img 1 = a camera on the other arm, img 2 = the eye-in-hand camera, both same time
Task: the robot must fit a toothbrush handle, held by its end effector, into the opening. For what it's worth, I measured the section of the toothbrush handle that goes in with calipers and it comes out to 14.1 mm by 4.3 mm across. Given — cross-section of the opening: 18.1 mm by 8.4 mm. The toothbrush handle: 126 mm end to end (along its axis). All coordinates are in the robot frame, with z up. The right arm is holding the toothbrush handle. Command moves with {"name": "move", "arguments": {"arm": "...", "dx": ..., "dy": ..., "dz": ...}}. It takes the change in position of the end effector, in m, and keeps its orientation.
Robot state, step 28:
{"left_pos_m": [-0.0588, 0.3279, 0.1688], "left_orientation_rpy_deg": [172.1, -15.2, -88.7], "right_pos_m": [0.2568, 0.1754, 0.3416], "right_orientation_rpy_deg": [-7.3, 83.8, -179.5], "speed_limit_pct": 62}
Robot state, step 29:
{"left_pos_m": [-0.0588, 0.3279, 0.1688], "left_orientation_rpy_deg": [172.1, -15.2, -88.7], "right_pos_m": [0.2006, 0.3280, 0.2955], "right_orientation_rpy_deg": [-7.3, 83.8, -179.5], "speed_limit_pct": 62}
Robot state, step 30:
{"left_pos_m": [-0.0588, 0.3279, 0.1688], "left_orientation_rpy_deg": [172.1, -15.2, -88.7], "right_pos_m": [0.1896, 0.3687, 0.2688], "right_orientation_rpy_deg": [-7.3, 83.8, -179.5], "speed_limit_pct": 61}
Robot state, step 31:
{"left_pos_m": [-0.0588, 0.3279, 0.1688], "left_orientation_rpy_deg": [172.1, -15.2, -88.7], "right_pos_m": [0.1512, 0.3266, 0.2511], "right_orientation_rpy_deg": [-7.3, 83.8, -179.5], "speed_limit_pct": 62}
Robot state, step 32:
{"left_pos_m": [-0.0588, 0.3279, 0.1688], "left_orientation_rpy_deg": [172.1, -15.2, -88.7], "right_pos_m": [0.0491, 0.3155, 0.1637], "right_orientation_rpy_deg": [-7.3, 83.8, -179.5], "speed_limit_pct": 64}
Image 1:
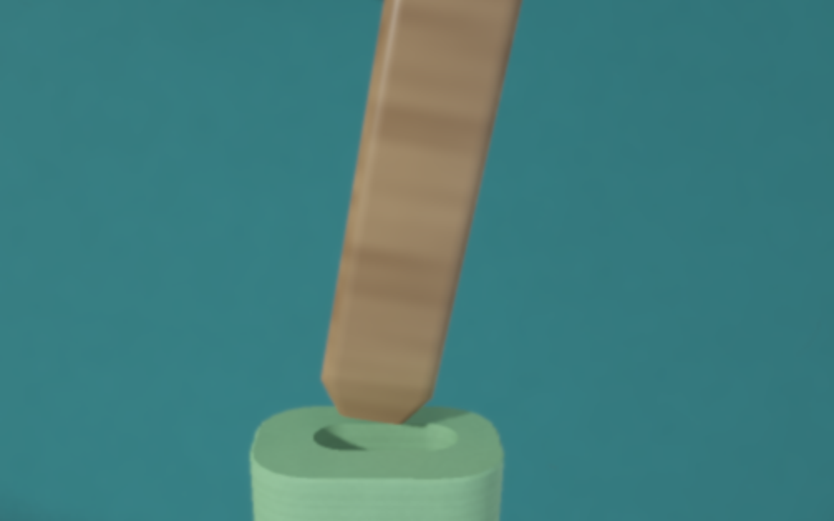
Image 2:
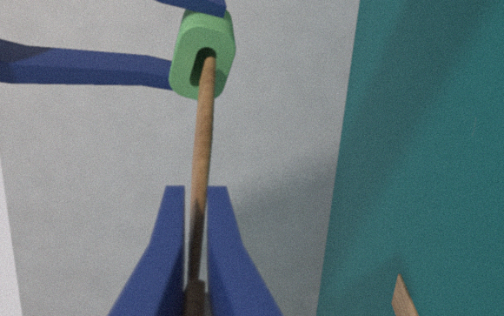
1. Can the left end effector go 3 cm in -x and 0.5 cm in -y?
{"name": "move", "arguments": {"arm": "left", "dx": -0.0300, "dy": -0.0050, "dz": 0.0000}}

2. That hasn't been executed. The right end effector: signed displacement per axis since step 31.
[-0.1021, -0.0111, -0.0874]
